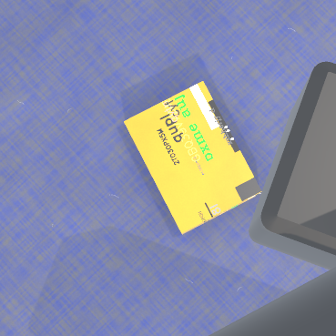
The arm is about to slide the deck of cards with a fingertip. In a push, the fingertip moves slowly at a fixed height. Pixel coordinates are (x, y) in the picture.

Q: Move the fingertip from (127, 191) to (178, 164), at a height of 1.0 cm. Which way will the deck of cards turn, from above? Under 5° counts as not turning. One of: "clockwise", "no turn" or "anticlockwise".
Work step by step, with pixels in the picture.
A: In the picture, it goes mostly right.
The center of mass is at (192, 158).
The push's line passes through the center of mass.
Pushing right, through the center of mass, slides it with almost no turn.
Answer: no turn
